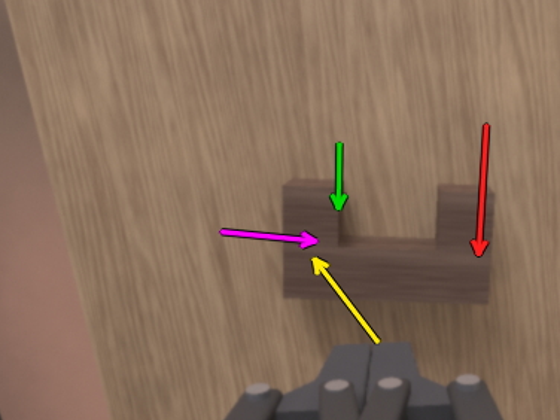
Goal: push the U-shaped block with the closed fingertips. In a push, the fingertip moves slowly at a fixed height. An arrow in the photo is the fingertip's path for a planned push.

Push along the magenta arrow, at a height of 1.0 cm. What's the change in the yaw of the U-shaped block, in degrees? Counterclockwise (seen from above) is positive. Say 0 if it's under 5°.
0
